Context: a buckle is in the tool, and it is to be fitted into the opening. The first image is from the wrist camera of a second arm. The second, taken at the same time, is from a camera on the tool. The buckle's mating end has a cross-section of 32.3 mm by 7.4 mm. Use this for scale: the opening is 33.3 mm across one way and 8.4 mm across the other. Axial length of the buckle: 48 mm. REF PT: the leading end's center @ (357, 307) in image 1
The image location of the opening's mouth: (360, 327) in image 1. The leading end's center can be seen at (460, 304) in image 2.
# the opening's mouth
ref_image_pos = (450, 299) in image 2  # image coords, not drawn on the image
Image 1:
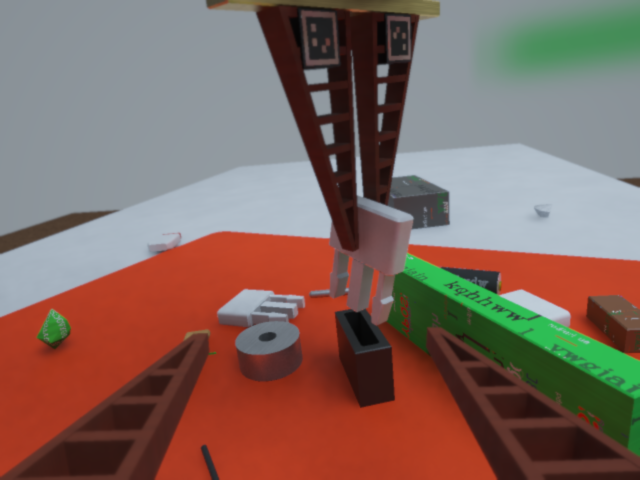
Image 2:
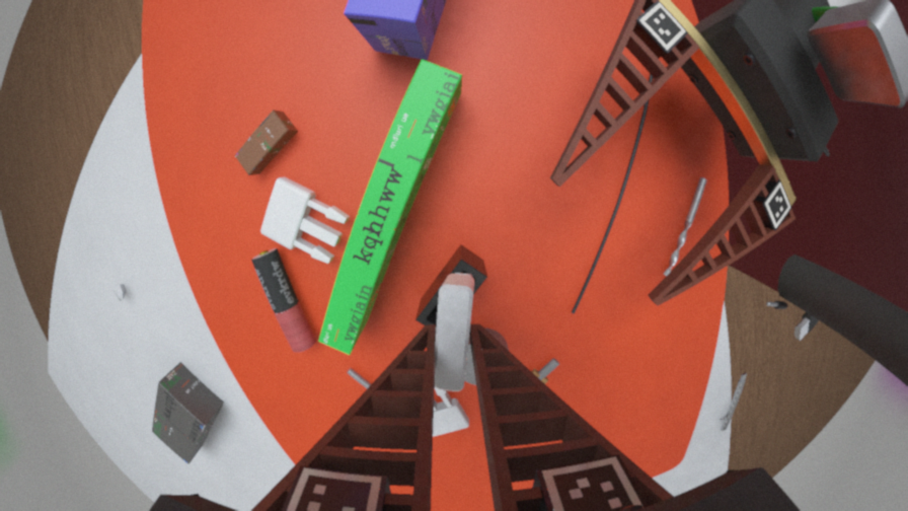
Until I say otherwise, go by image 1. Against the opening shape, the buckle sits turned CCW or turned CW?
CCW
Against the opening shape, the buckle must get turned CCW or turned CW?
CW
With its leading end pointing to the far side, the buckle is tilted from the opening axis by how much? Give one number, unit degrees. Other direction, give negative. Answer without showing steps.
5
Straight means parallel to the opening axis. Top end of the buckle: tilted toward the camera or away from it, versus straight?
Toward
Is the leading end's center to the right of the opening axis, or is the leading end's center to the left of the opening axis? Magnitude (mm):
0.7 mm left
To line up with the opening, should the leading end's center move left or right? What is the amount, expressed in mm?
0.7 mm right
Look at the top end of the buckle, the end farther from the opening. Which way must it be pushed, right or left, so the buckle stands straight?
Left
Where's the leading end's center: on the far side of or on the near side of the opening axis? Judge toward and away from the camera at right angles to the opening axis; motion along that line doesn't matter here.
near side
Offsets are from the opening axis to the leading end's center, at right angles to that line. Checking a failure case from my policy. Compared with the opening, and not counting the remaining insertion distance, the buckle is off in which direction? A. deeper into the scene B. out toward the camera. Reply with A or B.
B
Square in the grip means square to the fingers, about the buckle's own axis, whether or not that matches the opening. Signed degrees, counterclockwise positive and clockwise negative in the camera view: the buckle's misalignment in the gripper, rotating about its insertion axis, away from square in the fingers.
-5°
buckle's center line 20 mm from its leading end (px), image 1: (363, 266)
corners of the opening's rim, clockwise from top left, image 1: (343, 313), (359, 310), (380, 343), (361, 346)
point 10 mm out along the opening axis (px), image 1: (358, 307)
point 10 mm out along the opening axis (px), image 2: (449, 308)
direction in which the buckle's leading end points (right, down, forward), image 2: [0.08, -0.10, 0.99]
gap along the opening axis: 13.3 mm
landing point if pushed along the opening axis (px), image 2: (460, 293)
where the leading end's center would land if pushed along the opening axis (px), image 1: (359, 334)
